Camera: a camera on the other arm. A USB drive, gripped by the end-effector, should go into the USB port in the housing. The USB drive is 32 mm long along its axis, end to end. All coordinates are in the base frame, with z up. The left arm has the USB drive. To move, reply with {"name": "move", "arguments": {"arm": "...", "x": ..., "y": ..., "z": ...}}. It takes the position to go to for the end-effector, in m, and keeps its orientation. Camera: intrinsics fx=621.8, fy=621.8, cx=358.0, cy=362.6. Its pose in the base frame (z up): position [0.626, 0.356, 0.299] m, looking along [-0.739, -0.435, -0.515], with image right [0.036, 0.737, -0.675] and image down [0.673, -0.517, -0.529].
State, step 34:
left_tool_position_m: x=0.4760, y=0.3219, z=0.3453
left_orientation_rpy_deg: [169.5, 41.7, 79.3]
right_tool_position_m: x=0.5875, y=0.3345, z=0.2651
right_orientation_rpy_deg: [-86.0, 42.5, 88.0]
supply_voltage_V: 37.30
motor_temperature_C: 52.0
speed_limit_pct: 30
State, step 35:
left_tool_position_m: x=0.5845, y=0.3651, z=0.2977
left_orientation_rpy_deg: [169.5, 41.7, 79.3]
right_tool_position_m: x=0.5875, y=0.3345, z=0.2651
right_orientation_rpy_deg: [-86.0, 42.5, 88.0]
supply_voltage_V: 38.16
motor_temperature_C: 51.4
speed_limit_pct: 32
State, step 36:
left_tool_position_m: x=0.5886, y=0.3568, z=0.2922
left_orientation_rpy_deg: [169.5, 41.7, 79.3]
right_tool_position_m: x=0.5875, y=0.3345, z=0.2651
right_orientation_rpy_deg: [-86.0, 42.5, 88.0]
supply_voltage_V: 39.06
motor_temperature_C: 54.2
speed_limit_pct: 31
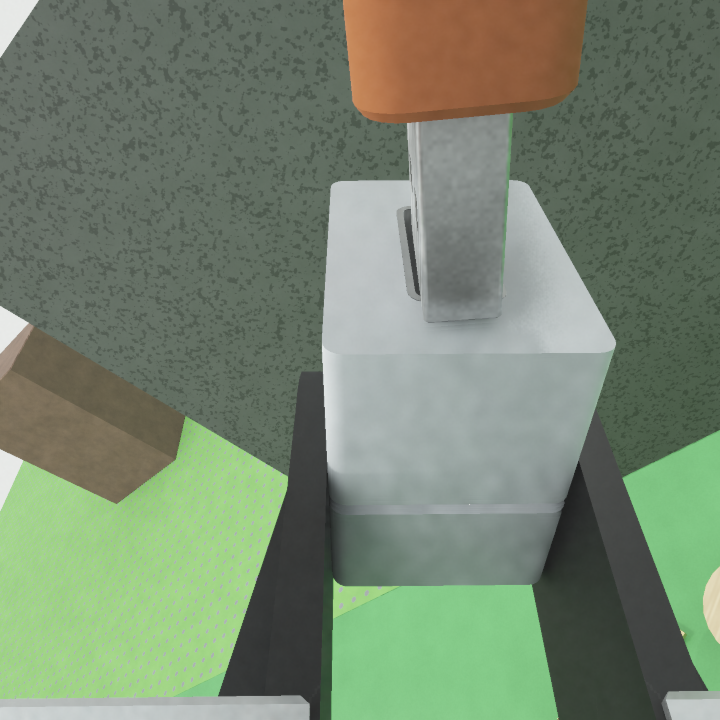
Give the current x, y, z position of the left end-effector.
x=0.5886, y=0.3568, z=0.2922
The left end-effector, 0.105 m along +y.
{"name": "move", "arguments": {"arm": "left", "x": 0.5886, "y": 0.4618, "z": 0.2922}}
